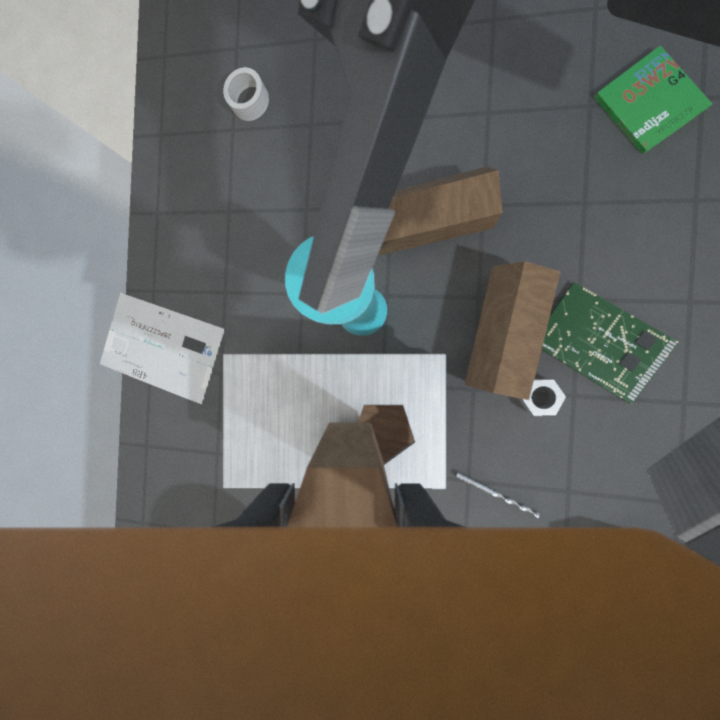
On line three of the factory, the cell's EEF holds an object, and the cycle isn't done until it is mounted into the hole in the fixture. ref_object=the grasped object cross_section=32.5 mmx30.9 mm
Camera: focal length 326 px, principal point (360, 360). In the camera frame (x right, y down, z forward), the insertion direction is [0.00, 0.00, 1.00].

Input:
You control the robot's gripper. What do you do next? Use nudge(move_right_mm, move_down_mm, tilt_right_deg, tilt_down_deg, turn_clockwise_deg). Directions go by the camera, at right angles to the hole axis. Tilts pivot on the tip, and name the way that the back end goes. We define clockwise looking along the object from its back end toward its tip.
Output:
nudge(16.9, -7.2, 0, 0, 0)

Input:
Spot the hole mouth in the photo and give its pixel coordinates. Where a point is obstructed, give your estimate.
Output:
(383, 432)

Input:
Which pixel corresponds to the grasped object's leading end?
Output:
(349, 450)

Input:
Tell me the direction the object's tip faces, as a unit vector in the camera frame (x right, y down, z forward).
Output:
[0.00, 0.00, 1.00]

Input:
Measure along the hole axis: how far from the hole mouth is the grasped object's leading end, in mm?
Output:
Hard to tell from nearly end-on: about 0 to 11 mm. A look from the side would settle it.

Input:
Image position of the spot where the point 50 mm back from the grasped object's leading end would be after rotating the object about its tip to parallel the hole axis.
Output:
(344, 493)

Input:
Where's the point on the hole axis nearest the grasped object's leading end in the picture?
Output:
(384, 435)

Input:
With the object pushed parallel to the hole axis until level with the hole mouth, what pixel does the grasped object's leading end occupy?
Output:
(350, 446)

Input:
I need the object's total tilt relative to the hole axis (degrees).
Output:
0 deg
